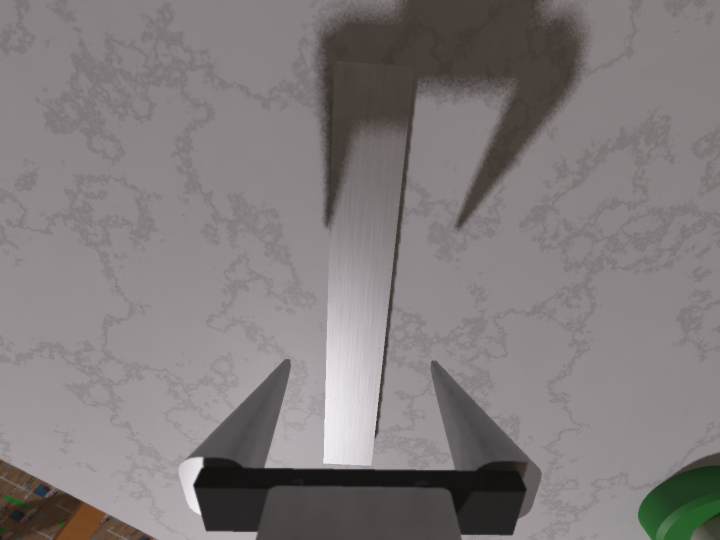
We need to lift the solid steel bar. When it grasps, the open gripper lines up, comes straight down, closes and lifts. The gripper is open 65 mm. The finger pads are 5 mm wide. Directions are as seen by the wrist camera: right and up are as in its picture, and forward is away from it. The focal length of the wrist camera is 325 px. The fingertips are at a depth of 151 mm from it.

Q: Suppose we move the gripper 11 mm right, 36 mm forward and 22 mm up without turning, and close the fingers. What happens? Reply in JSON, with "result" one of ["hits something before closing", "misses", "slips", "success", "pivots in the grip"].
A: {"result": "success"}

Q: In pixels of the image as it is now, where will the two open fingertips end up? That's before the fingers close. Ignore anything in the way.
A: (323, 306) and (436, 307)

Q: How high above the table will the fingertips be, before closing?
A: 5 mm
